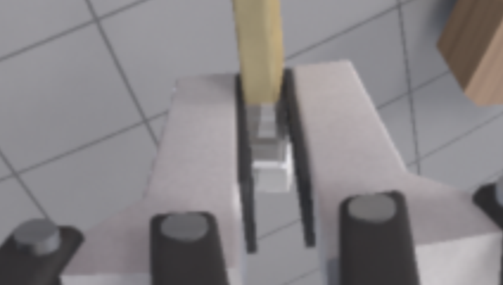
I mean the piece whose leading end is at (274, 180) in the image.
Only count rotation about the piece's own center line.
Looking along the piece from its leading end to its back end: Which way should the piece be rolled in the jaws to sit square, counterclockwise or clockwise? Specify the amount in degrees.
10° clockwise
